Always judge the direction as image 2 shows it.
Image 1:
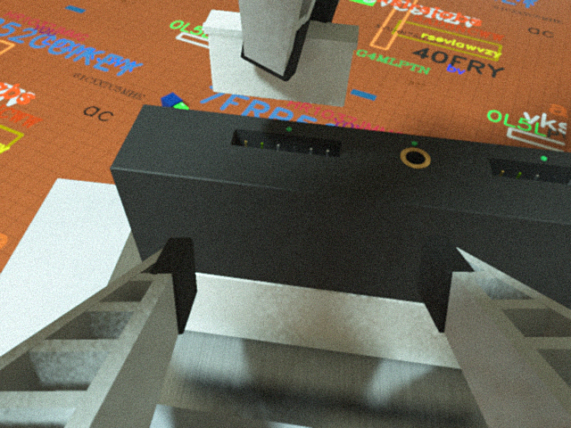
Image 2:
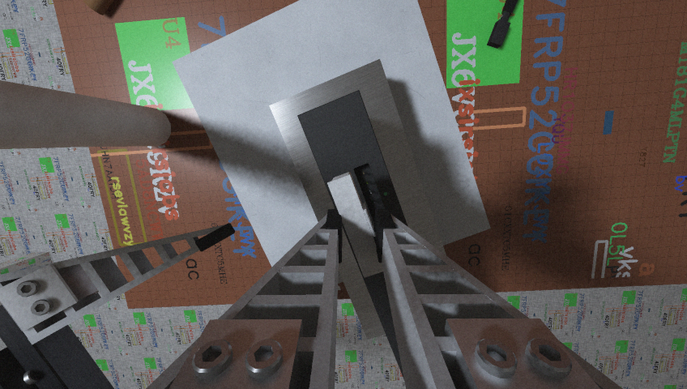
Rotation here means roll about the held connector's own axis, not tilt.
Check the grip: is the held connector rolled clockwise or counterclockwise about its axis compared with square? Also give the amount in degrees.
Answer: 20 degrees counterclockwise
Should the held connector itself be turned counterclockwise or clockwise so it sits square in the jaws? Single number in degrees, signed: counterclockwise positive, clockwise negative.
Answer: -20
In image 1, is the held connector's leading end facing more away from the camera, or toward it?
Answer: away
